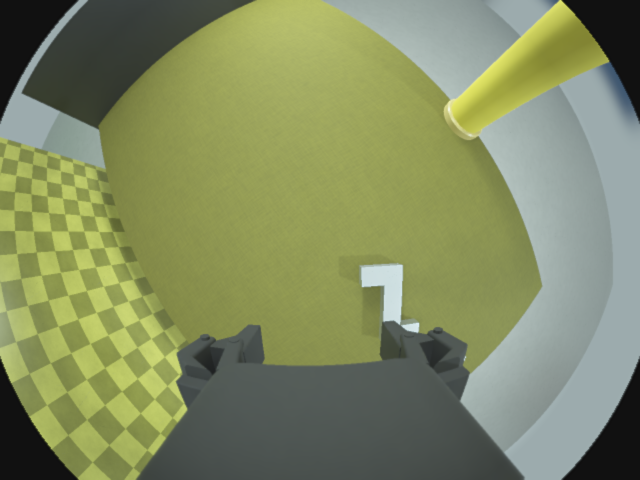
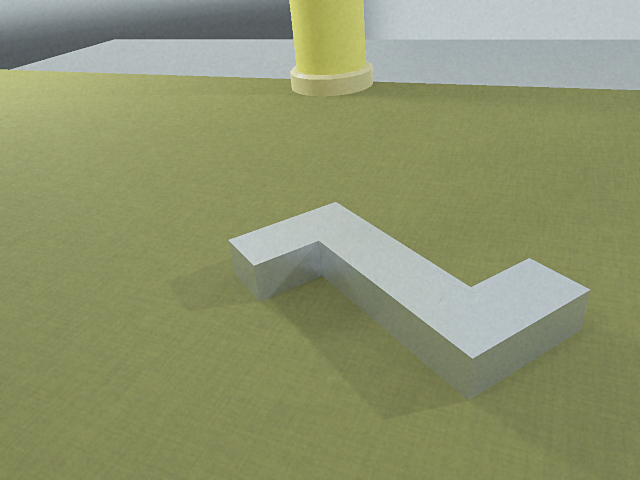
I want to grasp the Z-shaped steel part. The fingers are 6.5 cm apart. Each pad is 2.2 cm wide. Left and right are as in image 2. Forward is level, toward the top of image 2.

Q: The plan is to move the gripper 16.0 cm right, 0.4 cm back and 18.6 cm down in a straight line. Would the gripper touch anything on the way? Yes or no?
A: No
